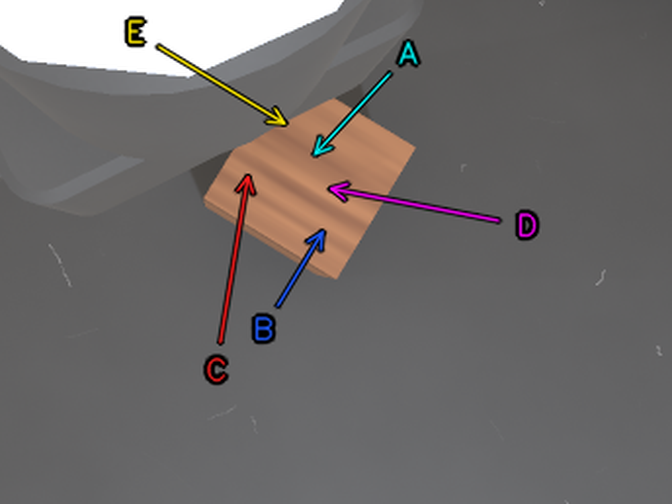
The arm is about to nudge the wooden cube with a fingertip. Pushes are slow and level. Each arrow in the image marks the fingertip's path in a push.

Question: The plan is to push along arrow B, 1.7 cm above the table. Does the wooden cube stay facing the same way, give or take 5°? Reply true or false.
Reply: false
